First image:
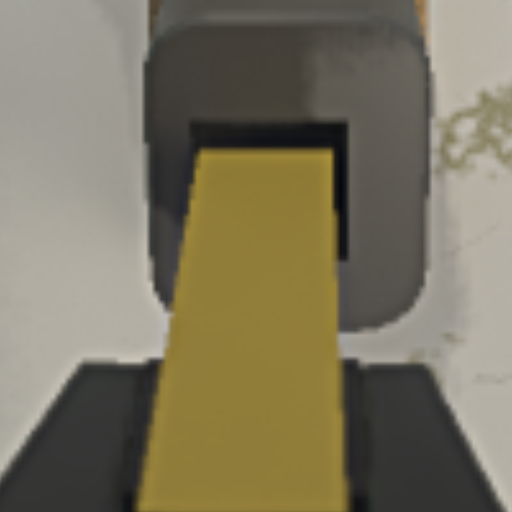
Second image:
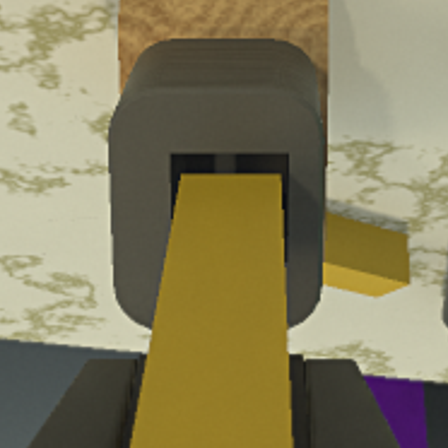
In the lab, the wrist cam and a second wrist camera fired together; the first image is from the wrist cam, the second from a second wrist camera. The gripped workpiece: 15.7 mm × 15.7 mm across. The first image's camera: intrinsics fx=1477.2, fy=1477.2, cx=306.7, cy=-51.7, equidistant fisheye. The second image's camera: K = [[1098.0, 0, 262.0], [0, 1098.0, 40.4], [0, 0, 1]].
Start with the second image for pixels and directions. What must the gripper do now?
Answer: It's lined up and straight, so slide it straight in.
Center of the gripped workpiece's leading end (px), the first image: x=265, y=211
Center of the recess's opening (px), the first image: x=270, y=193
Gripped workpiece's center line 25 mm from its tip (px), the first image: x=259, y=312
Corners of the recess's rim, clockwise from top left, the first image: x=190, y=120, x=349, y=120, x=347, y=261, x=194, y=261
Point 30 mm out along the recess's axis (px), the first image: x=265, y=312
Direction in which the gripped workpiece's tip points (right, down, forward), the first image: [0.00, -0.26, 0.96]
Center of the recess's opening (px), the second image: x=229, y=208
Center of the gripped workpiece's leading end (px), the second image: x=231, y=220
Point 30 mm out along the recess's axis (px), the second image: x=221, y=298
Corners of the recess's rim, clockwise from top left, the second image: x=169, y=153, x=288, y=153, x=288, y=262, x=172, y=261
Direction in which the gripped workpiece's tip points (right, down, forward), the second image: [0.00, -0.26, 0.96]
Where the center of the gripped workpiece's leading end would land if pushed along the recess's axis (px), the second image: x=232, y=207
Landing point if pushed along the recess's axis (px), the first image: x=266, y=193

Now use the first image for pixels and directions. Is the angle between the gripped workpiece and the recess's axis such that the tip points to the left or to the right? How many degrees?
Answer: 0.4° right
